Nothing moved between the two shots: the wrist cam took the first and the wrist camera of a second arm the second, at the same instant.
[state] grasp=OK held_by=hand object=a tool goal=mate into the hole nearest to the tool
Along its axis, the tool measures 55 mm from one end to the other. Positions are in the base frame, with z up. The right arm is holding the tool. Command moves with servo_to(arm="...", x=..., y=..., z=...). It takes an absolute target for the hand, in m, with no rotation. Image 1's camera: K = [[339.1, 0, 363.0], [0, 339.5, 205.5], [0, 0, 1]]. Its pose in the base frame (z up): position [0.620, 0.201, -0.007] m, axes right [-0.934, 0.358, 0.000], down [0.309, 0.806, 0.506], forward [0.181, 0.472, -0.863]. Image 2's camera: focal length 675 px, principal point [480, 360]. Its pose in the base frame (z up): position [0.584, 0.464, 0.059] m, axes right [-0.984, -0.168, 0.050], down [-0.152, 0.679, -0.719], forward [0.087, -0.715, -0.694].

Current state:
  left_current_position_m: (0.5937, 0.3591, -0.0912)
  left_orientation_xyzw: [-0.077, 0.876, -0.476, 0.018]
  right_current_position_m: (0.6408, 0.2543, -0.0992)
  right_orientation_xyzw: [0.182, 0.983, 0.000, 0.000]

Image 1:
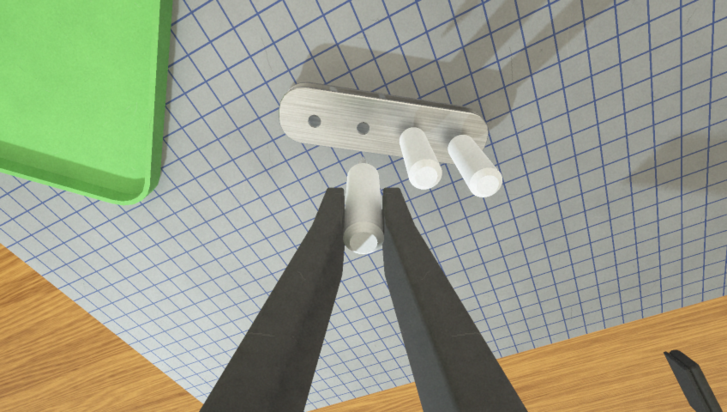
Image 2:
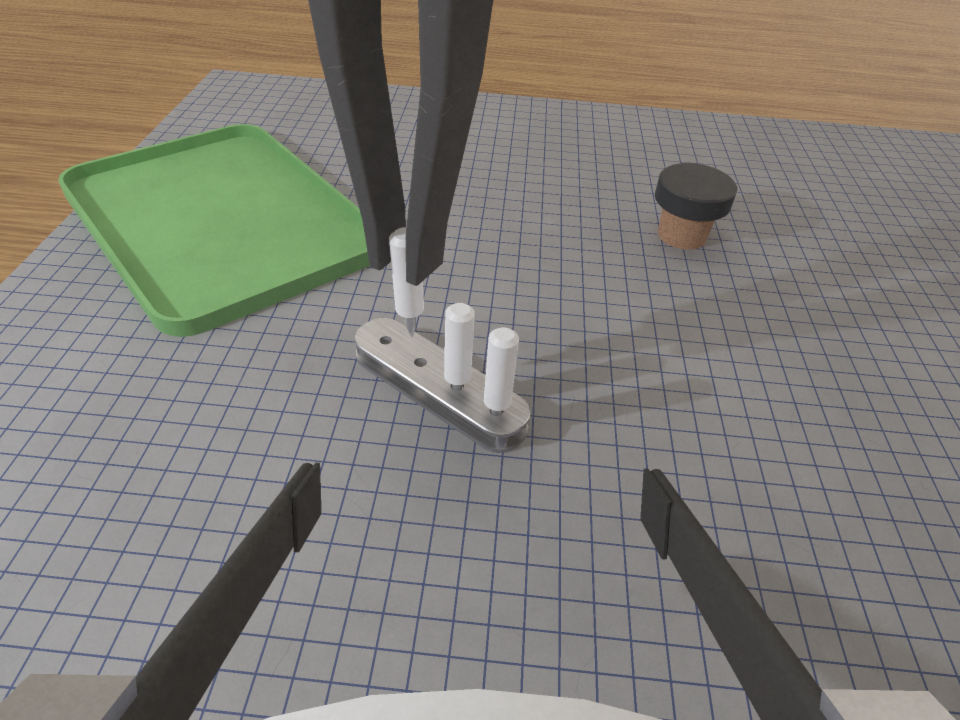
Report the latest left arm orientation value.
[-0.077, 0.876, -0.476, 0.018]

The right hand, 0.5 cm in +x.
servo_to(arm="right", x=0.6458, y=0.2543, z=-0.0992)
